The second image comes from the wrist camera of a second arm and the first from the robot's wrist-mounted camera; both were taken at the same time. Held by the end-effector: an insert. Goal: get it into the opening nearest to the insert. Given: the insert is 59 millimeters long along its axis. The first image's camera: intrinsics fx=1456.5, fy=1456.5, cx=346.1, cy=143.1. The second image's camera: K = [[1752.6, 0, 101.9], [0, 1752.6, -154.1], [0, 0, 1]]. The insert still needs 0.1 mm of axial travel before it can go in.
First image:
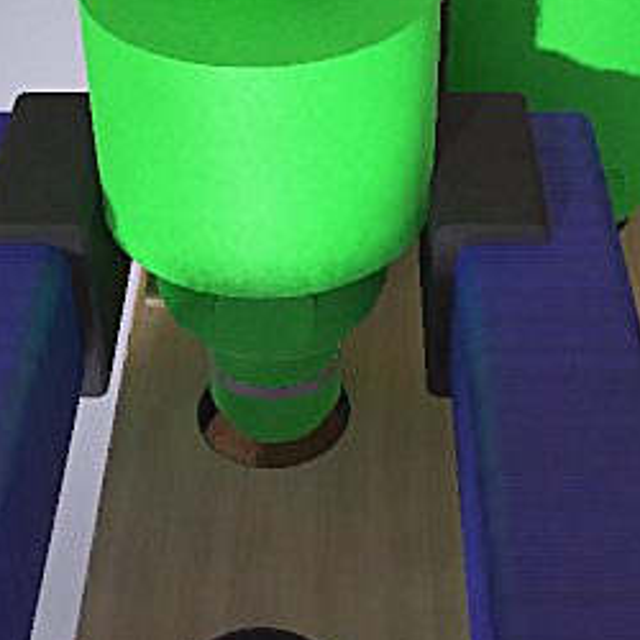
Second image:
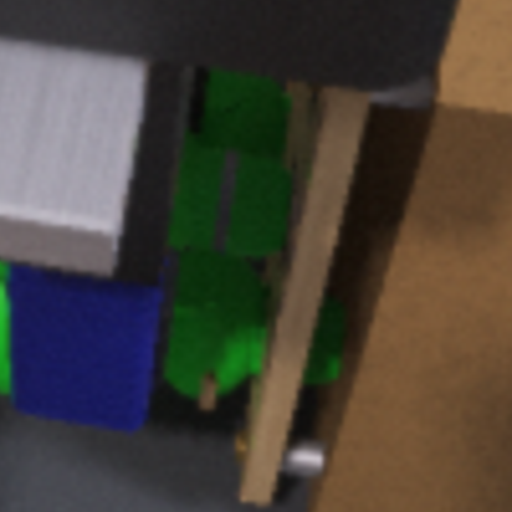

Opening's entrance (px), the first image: [273, 410]
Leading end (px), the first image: [277, 404]
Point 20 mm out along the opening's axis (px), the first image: [267, 251]
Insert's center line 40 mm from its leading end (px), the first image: [263, 55]
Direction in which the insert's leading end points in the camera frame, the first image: [0.00, 0.81, 0.58]
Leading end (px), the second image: [286, 211]
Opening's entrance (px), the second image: [288, 210]
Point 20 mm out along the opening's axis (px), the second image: [130, 185]
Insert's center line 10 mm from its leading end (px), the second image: [207, 198]
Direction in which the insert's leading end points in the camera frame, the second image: [0.99, 0.14, -0.09]
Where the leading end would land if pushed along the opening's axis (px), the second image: [288, 211]
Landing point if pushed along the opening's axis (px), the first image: [277, 405]
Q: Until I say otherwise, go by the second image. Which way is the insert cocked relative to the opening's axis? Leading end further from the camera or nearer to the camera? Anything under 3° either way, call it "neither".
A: neither
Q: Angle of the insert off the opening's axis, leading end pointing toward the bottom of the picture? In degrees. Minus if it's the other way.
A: 0
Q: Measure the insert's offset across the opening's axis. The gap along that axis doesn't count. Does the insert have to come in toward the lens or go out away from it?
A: in
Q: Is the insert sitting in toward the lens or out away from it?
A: out
